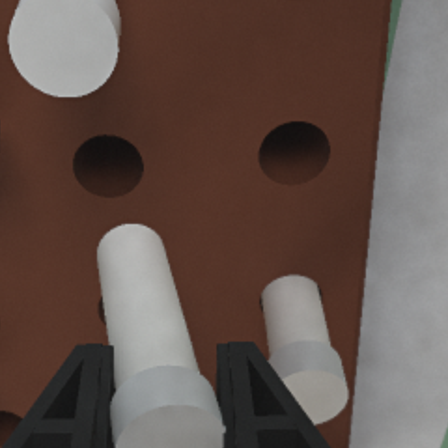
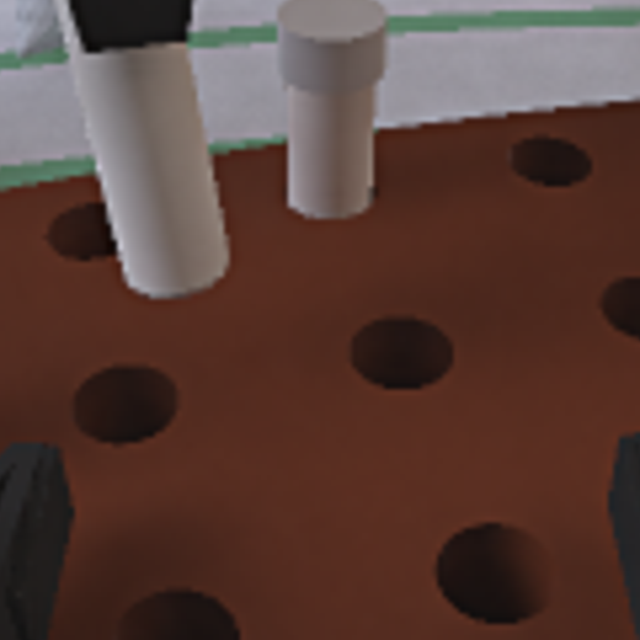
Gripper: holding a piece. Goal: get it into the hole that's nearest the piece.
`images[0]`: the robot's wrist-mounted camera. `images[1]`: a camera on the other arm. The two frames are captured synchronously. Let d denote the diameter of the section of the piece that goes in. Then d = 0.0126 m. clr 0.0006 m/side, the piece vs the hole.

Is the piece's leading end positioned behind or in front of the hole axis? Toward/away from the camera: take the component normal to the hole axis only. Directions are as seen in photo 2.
behind
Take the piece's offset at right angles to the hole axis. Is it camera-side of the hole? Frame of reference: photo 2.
No.
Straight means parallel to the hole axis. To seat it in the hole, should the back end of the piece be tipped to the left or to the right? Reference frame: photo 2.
right
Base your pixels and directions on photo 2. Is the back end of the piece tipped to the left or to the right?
left
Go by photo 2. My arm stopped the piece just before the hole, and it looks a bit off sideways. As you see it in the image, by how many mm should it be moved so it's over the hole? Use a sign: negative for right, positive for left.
+8.7 mm
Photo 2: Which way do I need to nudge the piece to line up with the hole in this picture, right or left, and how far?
Left, 8.7 mm
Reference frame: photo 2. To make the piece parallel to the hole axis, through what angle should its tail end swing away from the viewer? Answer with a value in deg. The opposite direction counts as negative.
-8.1
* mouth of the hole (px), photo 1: x=108, y=167
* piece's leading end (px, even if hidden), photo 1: x=130, y=251
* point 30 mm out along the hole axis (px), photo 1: x=98, y=256
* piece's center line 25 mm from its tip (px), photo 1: x=145, y=325
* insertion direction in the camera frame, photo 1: [0.00, -0.65, 0.76]
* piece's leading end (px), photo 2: x=179, y=271
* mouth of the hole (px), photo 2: x=125, y=403
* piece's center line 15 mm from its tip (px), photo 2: x=153, y=161
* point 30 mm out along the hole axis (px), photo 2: x=94, y=212
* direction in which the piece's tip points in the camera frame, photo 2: [0.11, 0.75, 0.65]
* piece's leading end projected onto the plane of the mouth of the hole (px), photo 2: x=189, y=368
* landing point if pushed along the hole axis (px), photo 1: x=132, y=205
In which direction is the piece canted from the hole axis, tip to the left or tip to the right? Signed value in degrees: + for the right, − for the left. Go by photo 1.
-7.2
